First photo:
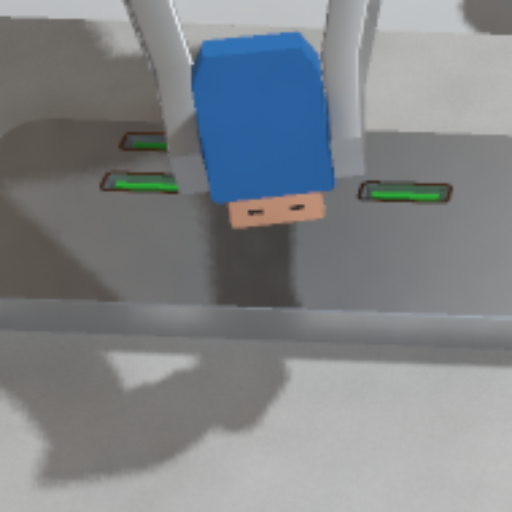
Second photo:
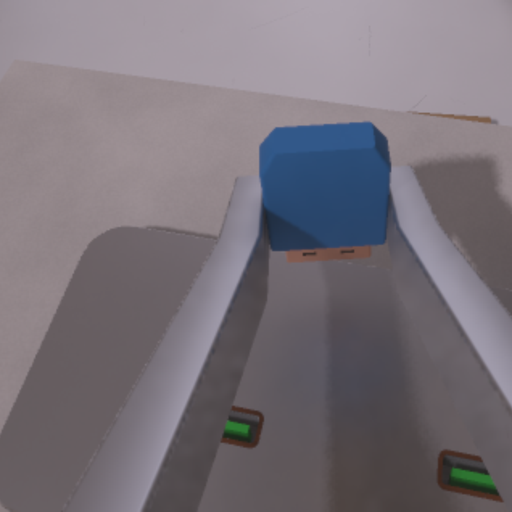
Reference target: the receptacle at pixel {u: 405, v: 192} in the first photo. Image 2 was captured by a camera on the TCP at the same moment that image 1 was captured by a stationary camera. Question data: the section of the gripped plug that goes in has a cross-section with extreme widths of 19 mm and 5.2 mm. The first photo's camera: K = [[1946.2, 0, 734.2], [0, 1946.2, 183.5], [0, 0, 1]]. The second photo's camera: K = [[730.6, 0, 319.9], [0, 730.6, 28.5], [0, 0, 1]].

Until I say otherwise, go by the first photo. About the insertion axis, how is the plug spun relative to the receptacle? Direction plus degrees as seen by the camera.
CCW 14°
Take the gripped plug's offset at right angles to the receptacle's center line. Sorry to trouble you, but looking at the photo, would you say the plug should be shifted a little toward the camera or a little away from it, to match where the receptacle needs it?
away
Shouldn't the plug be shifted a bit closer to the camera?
No
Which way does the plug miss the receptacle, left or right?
left
